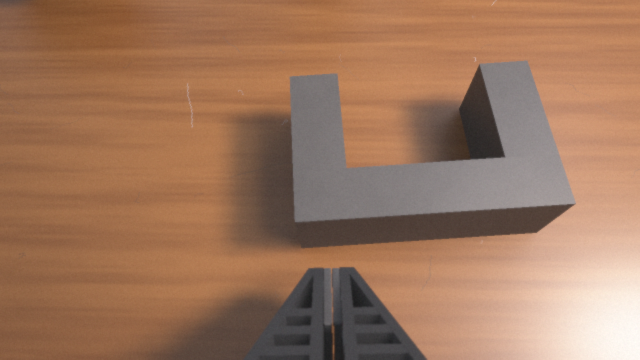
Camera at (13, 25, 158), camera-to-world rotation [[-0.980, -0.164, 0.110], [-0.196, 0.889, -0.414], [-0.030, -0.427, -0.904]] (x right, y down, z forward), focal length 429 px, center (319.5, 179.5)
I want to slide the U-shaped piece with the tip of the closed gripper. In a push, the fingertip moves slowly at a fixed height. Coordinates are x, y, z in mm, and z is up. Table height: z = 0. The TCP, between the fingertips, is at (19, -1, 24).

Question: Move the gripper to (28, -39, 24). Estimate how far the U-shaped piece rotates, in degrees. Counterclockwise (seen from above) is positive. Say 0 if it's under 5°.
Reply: -20
